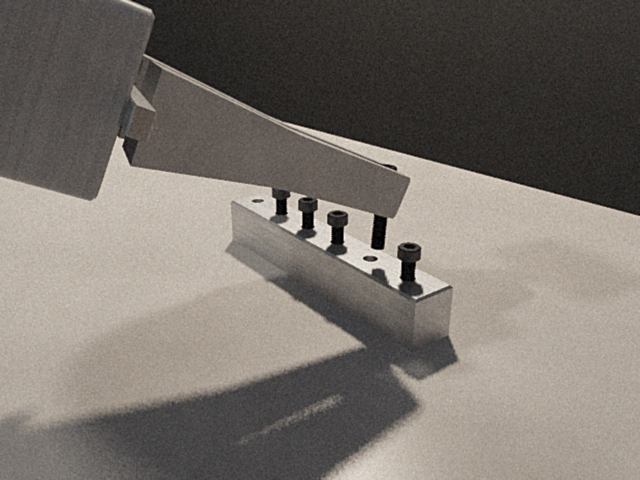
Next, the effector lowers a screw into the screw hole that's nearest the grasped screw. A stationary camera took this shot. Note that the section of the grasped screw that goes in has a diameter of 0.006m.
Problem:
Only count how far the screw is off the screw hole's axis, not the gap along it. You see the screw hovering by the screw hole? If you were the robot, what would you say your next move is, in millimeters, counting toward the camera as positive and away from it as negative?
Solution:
-5 mm

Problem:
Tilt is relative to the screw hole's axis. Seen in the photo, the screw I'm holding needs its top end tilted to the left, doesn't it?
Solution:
Yes

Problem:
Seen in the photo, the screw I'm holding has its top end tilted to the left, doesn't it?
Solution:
No

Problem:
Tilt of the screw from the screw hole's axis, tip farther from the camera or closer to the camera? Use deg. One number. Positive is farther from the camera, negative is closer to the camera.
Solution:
-4

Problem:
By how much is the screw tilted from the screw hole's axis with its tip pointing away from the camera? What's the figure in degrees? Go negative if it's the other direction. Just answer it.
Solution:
-4

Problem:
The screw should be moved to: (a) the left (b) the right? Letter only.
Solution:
a

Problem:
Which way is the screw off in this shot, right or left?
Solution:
It's off to the right.
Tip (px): [377, 248]
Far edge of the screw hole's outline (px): [370, 255]
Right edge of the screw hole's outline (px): [378, 259]
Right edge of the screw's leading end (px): [384, 248]
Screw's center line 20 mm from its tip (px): [382, 200]
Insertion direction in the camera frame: [0.00, 0.92, 0.40]
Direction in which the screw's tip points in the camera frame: [-0.06, 0.94, 0.34]
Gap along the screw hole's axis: 0.007 m
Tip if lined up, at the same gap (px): [371, 242]
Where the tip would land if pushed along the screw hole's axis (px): [376, 264]
